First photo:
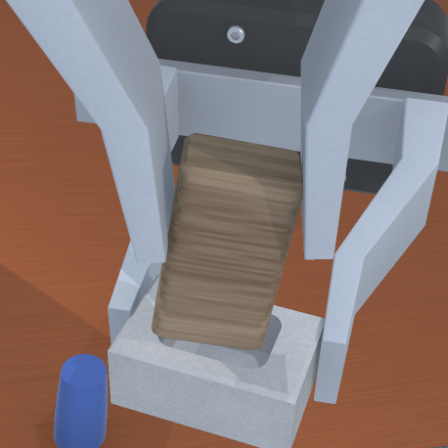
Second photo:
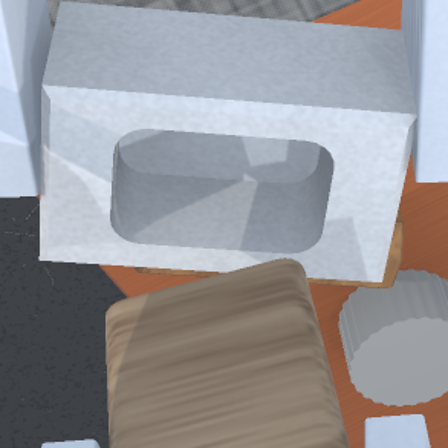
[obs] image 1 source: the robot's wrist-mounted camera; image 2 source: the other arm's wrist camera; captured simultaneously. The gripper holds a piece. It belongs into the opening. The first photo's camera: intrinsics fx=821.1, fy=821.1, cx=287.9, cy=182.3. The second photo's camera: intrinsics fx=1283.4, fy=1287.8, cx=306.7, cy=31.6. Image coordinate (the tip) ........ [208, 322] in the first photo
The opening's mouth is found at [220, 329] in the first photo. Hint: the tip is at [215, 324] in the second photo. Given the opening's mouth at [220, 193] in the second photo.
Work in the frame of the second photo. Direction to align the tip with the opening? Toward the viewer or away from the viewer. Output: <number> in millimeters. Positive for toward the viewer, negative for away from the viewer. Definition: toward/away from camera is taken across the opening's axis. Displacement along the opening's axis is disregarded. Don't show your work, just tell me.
+9
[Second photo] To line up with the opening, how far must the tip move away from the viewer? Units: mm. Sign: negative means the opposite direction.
-9
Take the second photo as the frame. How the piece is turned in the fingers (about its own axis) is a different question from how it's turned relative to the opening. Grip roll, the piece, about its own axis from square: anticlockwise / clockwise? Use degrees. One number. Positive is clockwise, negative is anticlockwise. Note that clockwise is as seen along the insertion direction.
-1
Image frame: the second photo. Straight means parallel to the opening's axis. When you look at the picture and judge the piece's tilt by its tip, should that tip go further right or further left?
The tip should go further right.
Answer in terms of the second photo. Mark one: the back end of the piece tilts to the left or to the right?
right
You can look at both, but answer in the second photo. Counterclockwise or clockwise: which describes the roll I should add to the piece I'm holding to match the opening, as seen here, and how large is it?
Clockwise, 18°.
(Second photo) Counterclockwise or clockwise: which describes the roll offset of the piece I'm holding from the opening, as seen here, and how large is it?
Counterclockwise, 18°.
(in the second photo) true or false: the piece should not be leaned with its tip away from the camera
true
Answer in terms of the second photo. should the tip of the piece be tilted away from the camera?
no
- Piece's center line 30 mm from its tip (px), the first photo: [239, 183]
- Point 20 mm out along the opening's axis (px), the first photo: [224, 252]
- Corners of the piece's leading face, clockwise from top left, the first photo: [160, 295], [257, 310], [258, 351], [154, 336]
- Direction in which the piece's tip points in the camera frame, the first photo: [-0.22, 0.85, 0.48]
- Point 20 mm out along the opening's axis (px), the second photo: [216, 341]
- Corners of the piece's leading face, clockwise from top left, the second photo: [110, 304], [292, 256], [315, 344], [140, 390]
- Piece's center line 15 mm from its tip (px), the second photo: [231, 433]
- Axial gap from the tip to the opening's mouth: 10 mm
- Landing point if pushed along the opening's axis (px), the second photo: [217, 254]
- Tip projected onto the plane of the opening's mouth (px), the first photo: [206, 360]
